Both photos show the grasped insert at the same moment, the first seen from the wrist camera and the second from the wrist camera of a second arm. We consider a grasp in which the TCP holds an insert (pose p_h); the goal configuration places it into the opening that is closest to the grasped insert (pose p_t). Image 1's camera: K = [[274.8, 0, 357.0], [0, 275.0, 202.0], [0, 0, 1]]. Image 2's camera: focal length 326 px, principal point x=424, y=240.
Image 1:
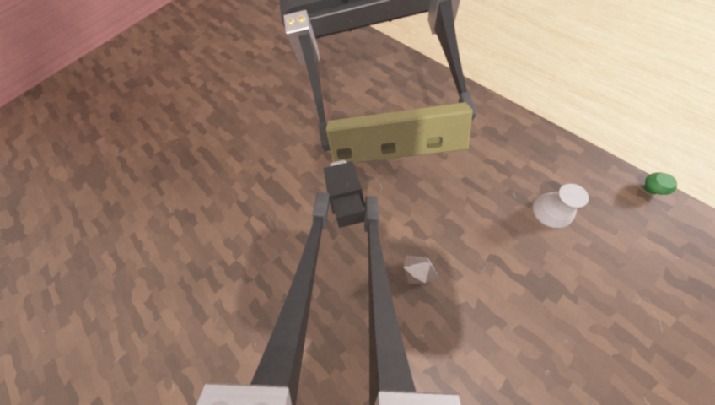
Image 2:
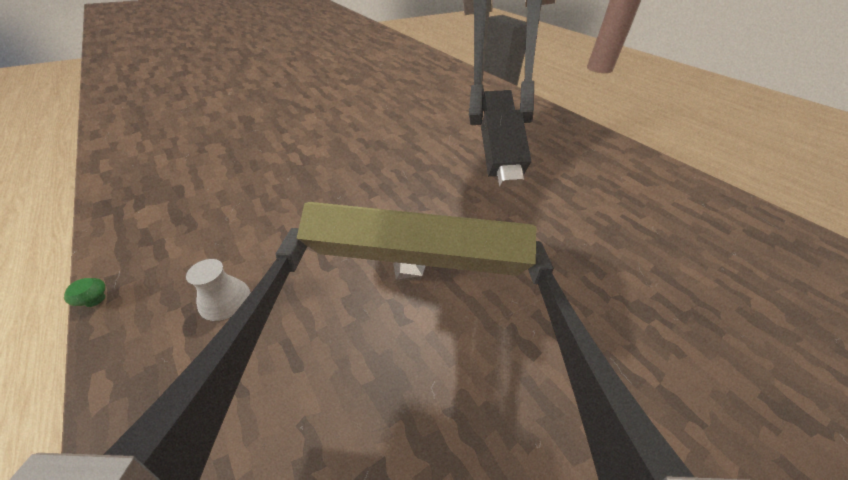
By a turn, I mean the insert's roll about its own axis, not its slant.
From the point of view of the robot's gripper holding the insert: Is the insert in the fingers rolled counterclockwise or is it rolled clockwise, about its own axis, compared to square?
Counterclockwise
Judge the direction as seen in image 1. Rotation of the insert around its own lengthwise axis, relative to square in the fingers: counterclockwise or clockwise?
Counterclockwise
